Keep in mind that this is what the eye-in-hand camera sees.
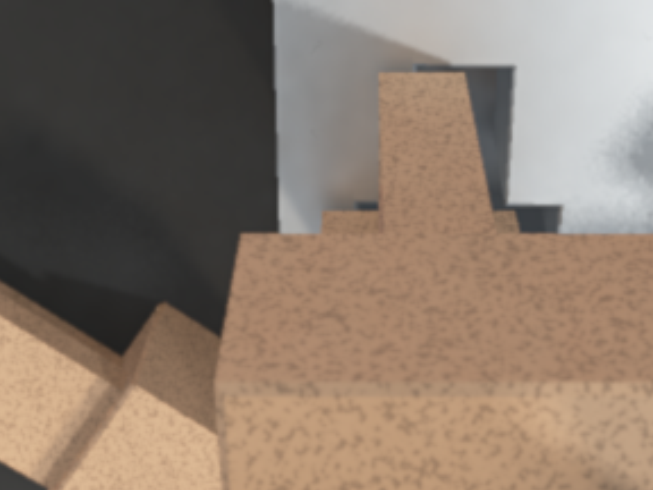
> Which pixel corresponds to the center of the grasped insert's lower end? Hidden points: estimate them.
[419, 169]

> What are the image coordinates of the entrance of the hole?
[460, 172]

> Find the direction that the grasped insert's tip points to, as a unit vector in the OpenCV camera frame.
[0.00, -0.56, 0.83]

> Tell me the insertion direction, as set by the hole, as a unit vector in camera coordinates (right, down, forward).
[0.02, -0.54, 0.84]

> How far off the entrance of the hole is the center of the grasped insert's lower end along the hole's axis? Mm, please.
2.0 mm

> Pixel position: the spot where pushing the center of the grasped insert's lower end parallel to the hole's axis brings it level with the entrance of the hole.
[419, 165]

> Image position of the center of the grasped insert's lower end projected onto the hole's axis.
[460, 176]

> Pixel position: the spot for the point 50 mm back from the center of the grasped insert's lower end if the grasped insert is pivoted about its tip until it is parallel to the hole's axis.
[422, 282]

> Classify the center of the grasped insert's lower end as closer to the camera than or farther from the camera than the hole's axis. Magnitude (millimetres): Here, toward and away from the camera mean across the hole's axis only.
closer, 1.8 mm

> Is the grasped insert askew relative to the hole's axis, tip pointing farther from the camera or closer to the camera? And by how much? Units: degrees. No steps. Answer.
closer, 1°

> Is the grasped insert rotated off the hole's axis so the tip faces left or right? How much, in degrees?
left, 1°
